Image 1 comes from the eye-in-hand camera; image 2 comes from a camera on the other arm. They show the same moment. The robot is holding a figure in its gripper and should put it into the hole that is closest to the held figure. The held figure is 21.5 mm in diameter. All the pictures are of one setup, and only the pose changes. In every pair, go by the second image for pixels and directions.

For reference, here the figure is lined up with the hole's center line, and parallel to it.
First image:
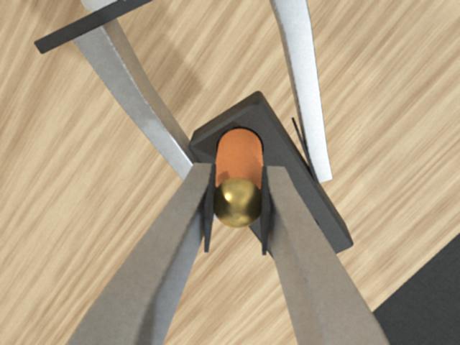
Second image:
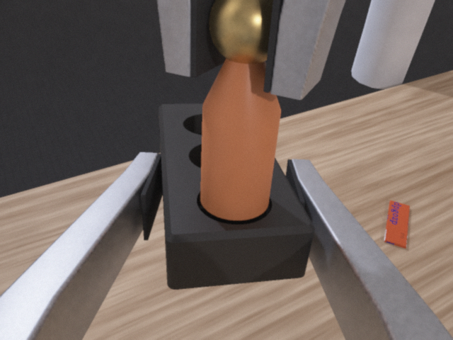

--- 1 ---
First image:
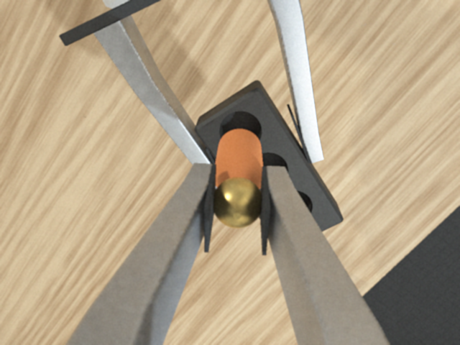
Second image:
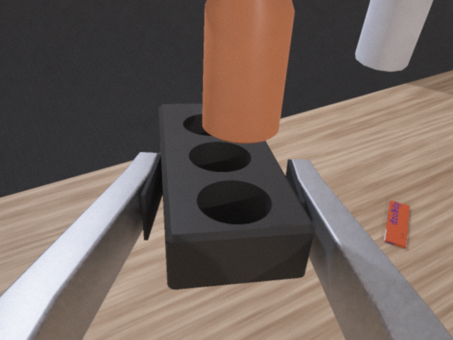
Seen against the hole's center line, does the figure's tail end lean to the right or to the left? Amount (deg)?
0 degrees
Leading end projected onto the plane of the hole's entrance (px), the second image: (234, 200)
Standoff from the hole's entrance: 25.6 mm
